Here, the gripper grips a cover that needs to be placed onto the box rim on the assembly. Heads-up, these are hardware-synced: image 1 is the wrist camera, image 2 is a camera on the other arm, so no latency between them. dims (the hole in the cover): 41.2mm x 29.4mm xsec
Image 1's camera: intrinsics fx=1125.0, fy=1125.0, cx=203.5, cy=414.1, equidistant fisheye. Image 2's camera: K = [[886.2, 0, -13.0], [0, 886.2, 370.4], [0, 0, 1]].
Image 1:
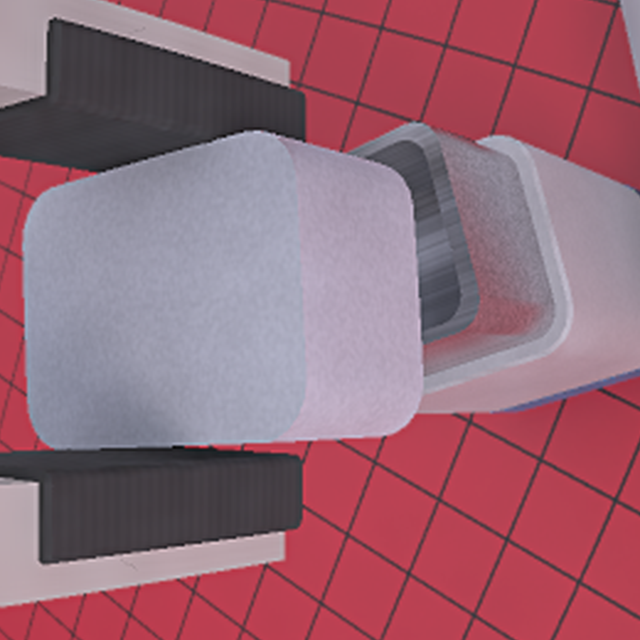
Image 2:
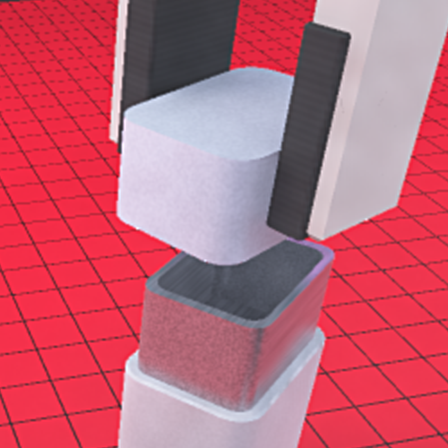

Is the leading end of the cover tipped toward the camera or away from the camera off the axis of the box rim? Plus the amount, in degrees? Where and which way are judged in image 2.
0°
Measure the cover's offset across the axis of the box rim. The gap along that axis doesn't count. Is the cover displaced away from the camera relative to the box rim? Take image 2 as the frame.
Yes
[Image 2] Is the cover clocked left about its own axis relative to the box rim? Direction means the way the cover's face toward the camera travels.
Yes
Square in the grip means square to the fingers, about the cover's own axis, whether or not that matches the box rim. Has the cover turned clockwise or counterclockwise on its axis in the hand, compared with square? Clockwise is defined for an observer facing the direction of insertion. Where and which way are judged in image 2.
Counterclockwise
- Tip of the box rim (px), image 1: (334, 266)
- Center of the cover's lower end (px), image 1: (271, 312)
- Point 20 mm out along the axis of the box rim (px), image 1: (234, 252)
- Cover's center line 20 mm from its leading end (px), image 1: (157, 302)
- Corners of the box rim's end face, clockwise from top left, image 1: (208, 221), (431, 112), (487, 322), (246, 406)
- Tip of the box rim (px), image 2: (241, 268)
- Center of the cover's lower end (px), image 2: (230, 207)
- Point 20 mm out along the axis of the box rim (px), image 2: (257, 183)
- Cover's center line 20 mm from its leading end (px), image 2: (245, 117)
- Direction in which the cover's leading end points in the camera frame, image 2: [0.02, 0.79, 0.61]
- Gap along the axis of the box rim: 11.3 mm
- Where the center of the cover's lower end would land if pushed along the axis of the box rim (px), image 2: (223, 253)
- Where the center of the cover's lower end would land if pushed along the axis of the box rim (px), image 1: (325, 316)
